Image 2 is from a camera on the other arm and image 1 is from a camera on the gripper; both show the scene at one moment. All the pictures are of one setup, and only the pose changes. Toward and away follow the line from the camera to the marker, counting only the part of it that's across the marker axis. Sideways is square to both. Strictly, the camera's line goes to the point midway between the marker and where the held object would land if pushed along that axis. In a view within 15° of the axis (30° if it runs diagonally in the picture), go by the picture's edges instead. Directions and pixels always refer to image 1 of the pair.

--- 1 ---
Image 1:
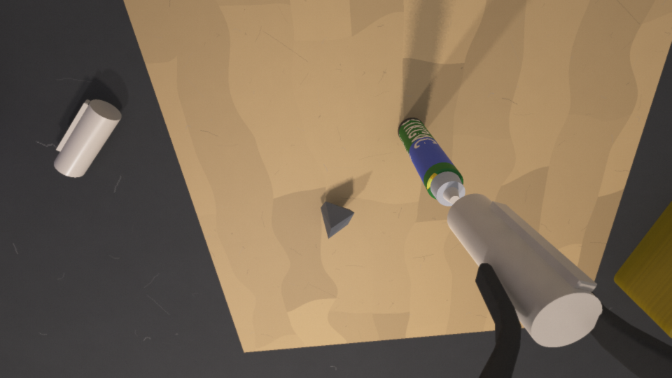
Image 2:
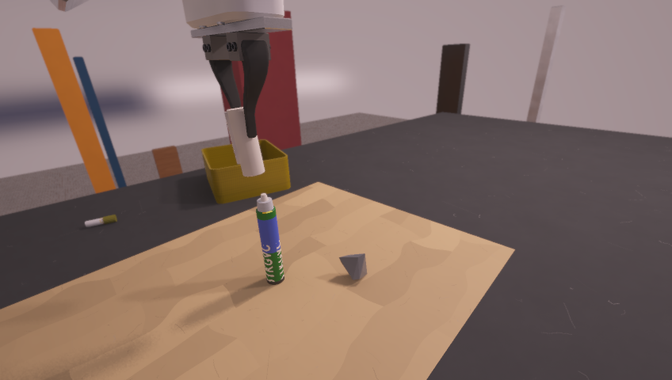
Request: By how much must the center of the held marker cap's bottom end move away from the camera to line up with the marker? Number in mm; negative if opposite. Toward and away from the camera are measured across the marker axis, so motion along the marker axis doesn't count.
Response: +7.0
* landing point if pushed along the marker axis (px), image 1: (451, 186)
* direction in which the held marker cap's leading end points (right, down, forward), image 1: [-0.11, -0.43, 0.90]

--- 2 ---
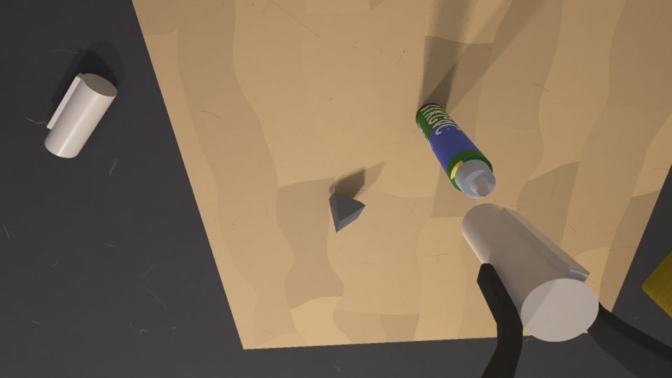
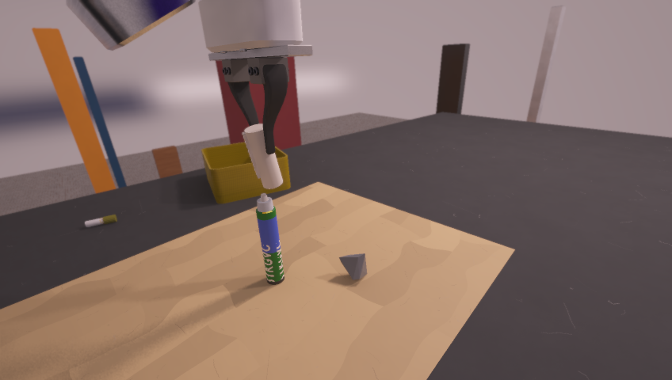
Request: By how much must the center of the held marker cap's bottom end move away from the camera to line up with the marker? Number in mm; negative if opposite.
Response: -8.9
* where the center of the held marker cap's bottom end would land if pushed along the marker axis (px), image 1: (479, 215)
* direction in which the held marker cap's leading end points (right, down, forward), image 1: [0.06, -0.30, 0.95]

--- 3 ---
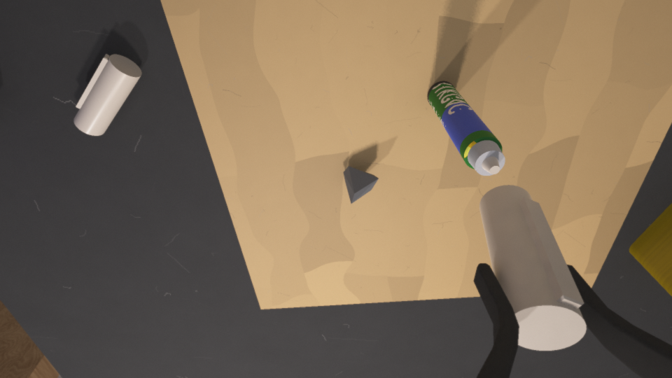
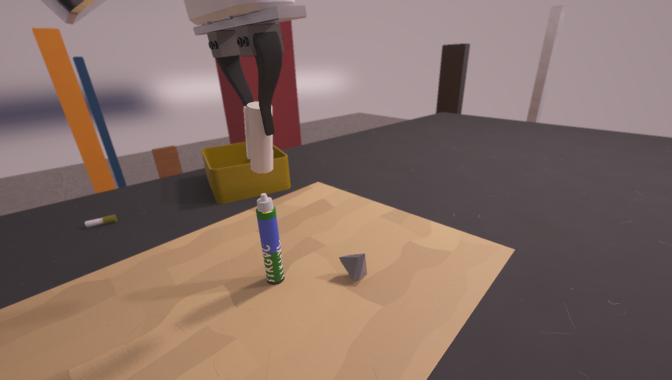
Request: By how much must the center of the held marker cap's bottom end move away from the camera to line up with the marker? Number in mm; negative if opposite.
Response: +4.6
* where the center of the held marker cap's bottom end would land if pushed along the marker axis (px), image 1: (481, 168)
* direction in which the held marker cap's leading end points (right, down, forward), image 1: [0.20, -0.55, 0.81]

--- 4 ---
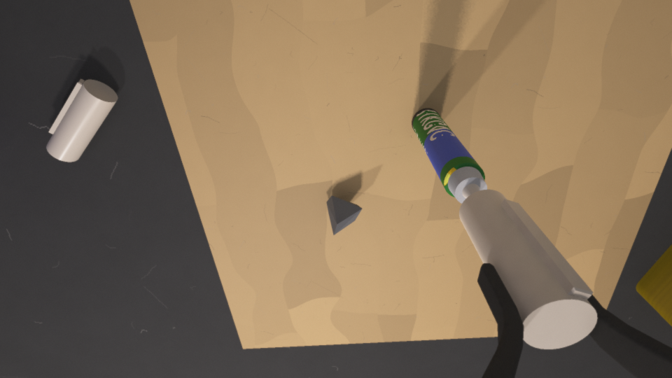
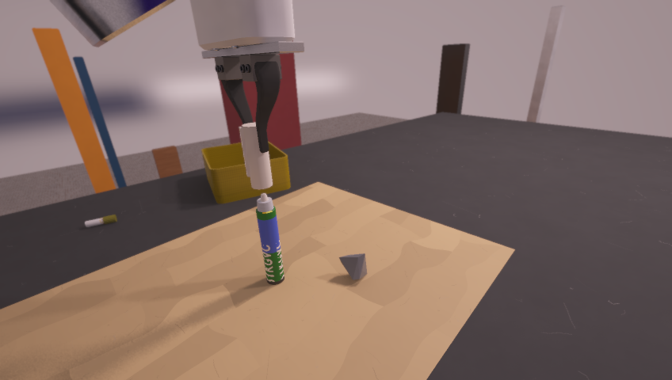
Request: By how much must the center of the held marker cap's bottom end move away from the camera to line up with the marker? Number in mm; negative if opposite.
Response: 0.0
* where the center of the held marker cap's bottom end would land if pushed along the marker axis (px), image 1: (475, 198)
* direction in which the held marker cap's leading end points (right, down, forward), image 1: [0.01, -0.49, 0.87]

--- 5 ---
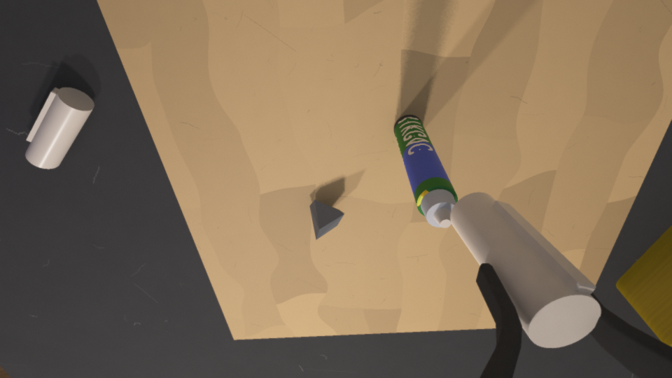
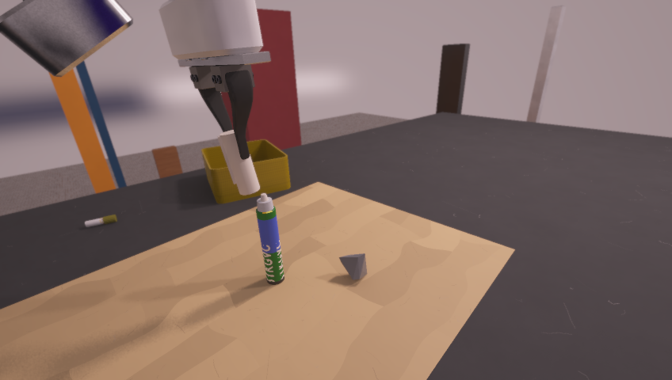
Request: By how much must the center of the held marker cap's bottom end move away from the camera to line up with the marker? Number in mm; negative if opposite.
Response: +3.4
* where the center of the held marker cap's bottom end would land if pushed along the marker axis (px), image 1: (470, 207)
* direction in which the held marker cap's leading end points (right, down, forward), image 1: [-0.08, -0.45, 0.89]

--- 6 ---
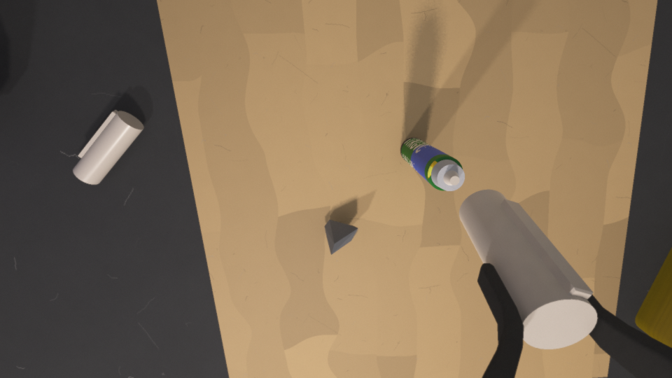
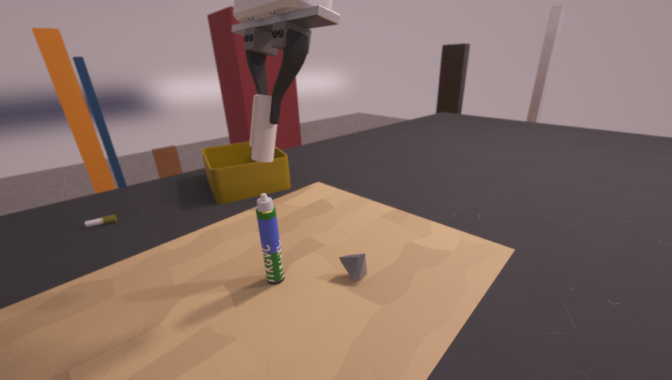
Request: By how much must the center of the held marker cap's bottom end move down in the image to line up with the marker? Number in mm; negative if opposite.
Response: -4.2
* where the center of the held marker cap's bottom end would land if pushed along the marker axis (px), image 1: (456, 189)
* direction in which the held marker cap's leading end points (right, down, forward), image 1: [0.01, -0.49, 0.87]
